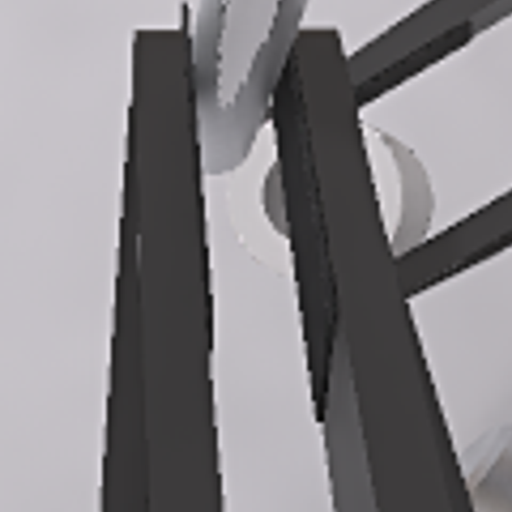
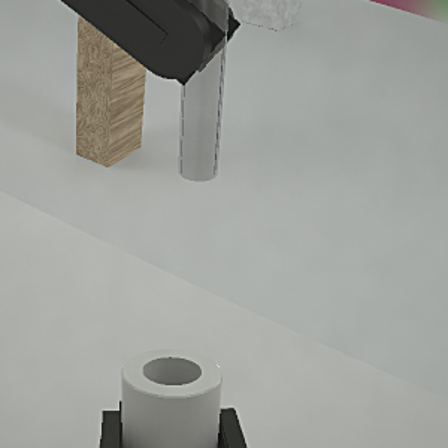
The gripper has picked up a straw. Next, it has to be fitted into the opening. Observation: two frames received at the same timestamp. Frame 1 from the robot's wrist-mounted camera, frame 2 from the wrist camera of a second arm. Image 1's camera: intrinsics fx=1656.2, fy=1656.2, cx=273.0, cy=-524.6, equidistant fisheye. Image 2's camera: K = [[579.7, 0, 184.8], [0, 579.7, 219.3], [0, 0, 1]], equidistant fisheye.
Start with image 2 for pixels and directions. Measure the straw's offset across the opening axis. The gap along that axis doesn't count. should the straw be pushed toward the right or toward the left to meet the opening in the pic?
toward the left
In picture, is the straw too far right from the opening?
Yes
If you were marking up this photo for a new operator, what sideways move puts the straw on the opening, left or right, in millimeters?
Left, 4 mm
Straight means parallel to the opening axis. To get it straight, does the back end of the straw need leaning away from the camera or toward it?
Away from the camera
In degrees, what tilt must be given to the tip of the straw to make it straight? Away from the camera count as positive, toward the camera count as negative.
-20°
